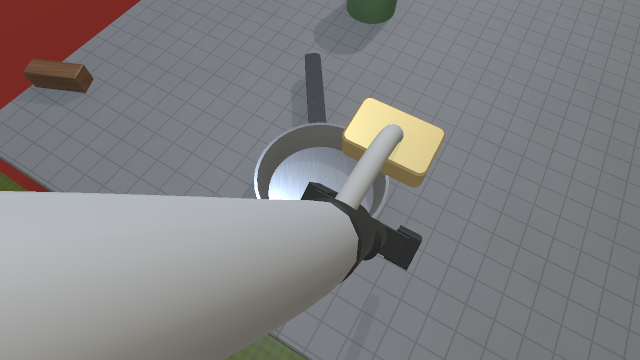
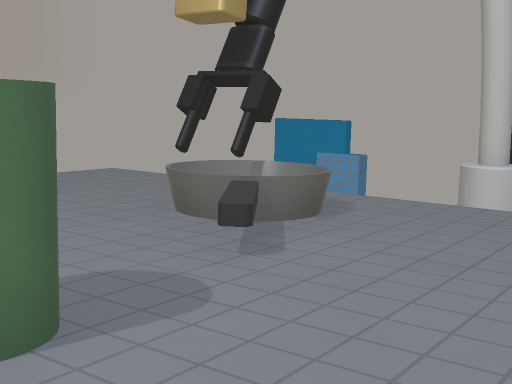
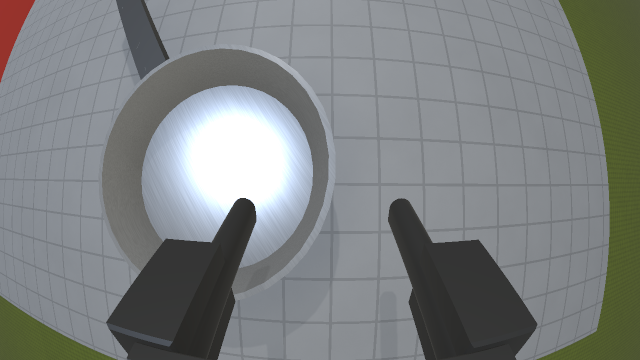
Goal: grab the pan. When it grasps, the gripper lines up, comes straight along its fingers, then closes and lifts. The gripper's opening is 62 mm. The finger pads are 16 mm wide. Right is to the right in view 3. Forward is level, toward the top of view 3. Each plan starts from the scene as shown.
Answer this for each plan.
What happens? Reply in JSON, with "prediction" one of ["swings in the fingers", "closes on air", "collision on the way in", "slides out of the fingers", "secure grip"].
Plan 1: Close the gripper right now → {"prediction": "closes on air"}
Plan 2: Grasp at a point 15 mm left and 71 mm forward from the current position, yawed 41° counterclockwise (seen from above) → {"prediction": "closes on air"}
